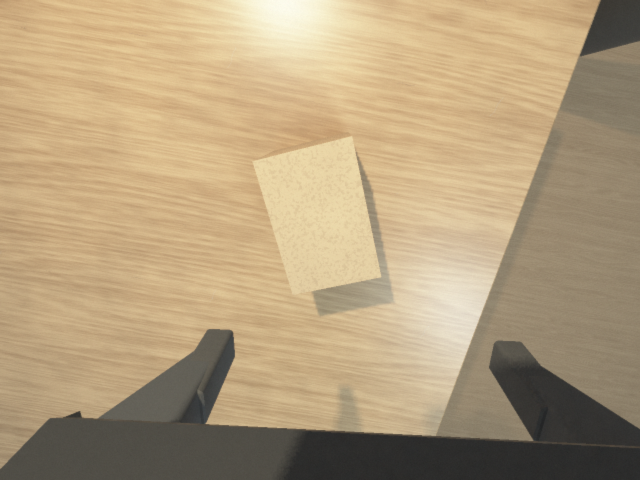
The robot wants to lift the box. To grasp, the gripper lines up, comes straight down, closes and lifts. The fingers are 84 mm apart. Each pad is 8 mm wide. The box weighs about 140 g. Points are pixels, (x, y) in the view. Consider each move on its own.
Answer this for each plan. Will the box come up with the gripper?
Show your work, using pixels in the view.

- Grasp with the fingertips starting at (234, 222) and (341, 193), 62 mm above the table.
Way in: a finger hits the box at (350, 190).
Answer: No.

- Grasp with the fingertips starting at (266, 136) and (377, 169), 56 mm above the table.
Way in: clear.
The fingers overlap it by 29 mm from their tips.
They meet a corner or a slope.
That's too steep for friction to hold.
Answer: No.

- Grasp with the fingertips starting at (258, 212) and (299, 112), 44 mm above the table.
Way in: clear.
The fingers overlap it by 41 mm from their tips.
They meet a corner or a slope.
That's too steep for friction to hold.
Answer: No.

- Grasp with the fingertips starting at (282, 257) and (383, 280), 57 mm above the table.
Way in: clear.
The fingers overlap it by 28 mm from their tips.
They meet a corner or a slope.
That's too steep for friction to hold.
Answer: No.

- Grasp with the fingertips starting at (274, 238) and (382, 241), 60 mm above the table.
Way in: clear.
The fingers overlap it by 25 mm from their tips.
Width at the pads: 70 mm
Once gripped, the pads press on it about 15° from head-on.
Weight: about 140 g
Center of mass: (322, 207), 22 mm horizontally from the middle of where it's gripped
The pads can hold that.
Answer: Yes.

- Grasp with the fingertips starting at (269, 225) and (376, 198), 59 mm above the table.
Way in: clear.
The fingers overlap it by 26 mm from their tips.
Width at the pads: 66 mm
Once gripped, the pads press on it head-on.
Weight: about 140 g
Center of mass: (322, 207), 1 mm horizontally from the middle of where it's gripped
The pads can hold that.
Answer: Yes.

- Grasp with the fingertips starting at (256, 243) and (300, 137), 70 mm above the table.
Way in: clear.
The fingers overlap it by 14 mm from their tips.
They meet a corner or a slope.
That's too steep for friction to hold.
Answer: No.

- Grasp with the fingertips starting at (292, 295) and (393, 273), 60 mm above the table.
Way in: clear.
Between the pads: nothing. They close 7 mm to the side of it.
Answer: No.
